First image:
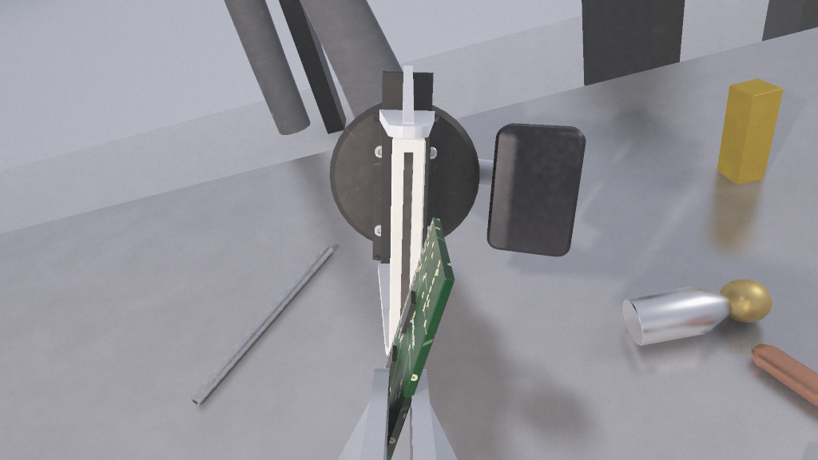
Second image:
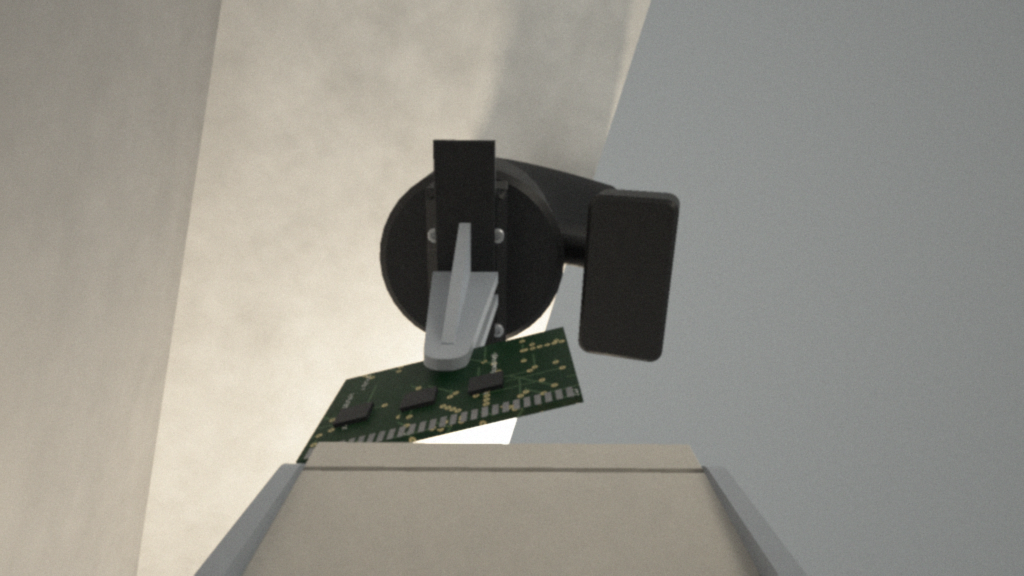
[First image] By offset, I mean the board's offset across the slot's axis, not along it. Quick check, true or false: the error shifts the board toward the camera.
False
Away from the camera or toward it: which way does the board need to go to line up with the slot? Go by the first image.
toward
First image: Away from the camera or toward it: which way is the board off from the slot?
away
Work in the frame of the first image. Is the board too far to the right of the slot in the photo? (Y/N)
N
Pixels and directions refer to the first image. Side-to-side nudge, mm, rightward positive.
0.8 mm
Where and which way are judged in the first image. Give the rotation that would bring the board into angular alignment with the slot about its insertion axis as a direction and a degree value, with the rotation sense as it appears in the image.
anticlockwise 15 deg
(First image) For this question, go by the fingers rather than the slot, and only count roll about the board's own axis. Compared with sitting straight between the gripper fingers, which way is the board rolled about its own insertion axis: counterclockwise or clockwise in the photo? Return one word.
clockwise
